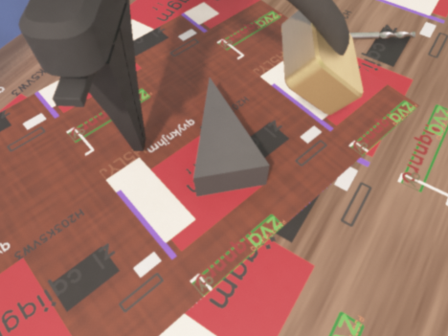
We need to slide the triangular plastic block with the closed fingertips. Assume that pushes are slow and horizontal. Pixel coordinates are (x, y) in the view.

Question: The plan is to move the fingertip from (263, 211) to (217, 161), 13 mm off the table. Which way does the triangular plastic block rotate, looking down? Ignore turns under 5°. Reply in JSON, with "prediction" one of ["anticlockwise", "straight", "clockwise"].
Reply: {"prediction": "clockwise"}
